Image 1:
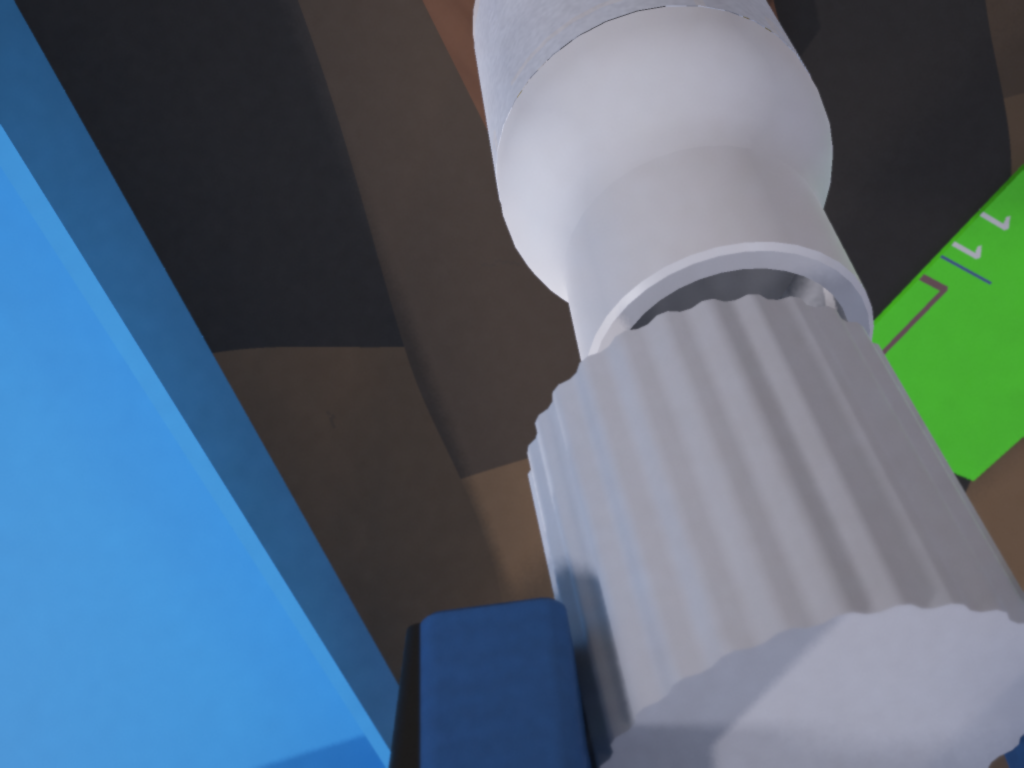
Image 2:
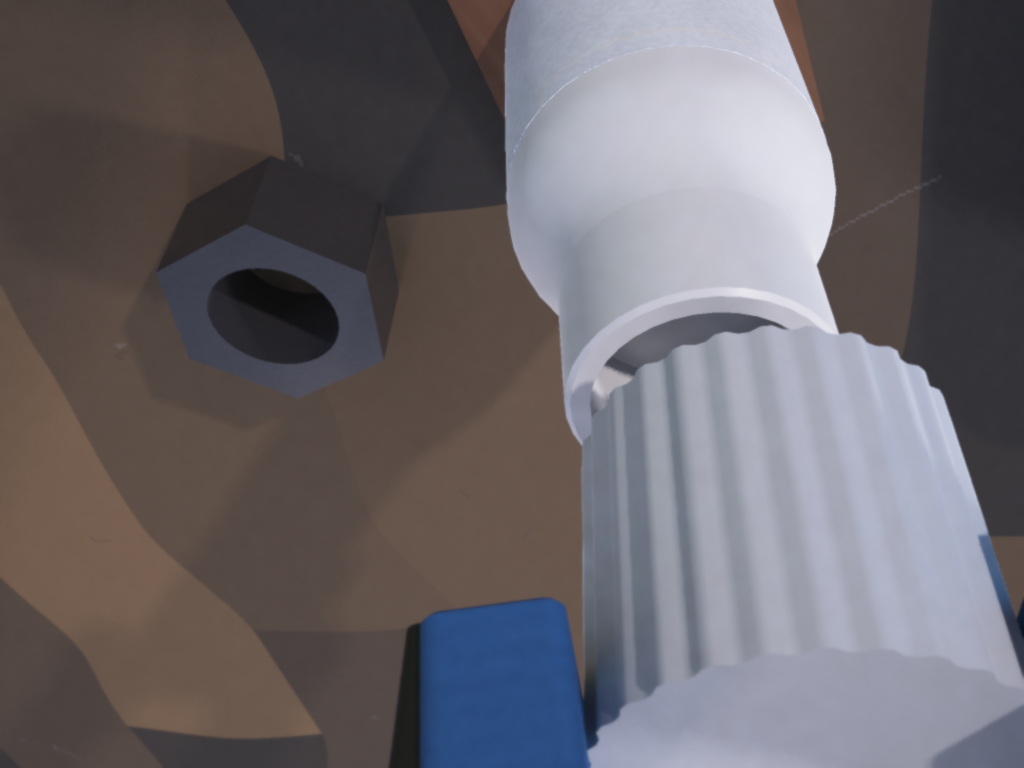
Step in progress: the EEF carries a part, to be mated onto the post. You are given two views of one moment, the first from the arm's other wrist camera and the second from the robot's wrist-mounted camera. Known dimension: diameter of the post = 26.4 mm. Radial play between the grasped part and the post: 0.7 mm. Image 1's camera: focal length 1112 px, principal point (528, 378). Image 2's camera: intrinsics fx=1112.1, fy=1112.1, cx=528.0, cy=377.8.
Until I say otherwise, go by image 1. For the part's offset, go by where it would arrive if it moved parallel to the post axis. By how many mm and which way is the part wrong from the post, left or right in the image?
3.8 mm left
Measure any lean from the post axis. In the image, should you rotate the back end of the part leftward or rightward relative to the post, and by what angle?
Leftward, 2.7°
